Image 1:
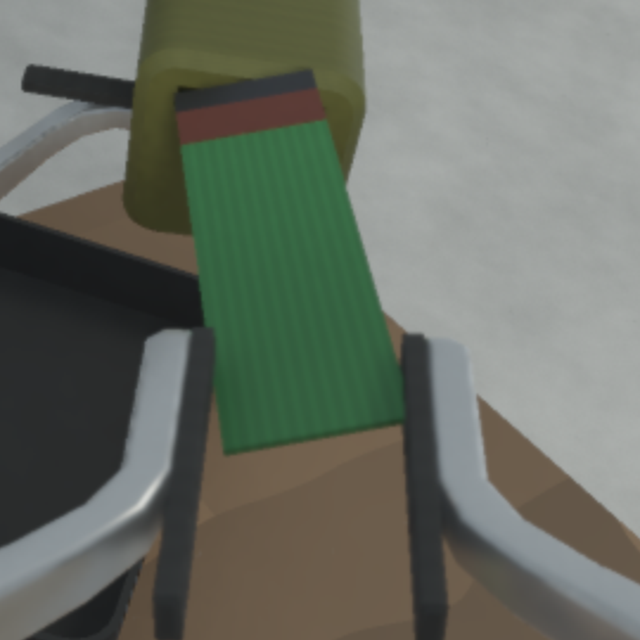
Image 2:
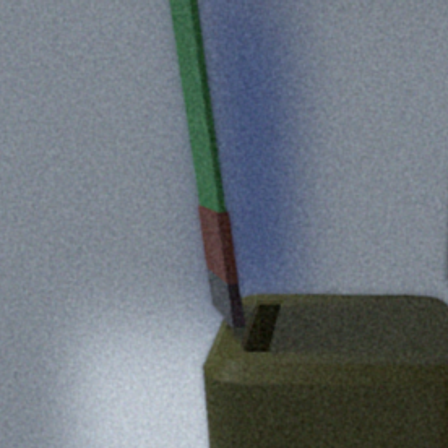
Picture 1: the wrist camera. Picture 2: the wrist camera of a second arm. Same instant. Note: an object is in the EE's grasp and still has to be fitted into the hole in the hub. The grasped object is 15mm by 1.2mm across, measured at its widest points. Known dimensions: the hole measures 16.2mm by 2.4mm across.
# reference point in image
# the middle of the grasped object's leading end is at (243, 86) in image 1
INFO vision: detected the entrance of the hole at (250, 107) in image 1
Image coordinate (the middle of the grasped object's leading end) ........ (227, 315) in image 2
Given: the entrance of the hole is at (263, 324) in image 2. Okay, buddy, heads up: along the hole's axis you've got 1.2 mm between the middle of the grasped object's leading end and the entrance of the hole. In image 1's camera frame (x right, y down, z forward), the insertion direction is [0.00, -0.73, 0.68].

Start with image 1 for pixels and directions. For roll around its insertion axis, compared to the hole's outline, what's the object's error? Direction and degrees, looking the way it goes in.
Counterclockwise 17°

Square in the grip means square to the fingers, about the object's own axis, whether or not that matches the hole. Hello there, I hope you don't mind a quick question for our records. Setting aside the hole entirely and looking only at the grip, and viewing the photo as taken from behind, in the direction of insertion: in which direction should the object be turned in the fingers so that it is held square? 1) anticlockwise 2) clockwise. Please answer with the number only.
2

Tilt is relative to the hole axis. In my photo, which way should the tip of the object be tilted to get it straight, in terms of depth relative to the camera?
Toward the camera

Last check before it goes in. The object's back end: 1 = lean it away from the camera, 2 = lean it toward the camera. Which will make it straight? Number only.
1

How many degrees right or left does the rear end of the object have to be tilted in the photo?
7° left.

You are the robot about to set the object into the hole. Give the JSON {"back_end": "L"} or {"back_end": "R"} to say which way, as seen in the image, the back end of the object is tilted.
{"back_end": "R"}

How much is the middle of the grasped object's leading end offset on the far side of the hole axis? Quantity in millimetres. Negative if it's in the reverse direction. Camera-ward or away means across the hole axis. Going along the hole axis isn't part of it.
-3.5

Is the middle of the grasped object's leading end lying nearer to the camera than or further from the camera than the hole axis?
nearer
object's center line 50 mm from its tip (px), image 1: (310, 398)
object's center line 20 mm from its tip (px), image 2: (195, 89)
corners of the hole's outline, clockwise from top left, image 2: (259, 301), (281, 301), (267, 351), (242, 350)
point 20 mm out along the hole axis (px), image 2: (253, 103)
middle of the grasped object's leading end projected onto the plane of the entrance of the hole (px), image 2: (228, 327)
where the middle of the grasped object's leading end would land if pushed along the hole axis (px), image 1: (243, 79)
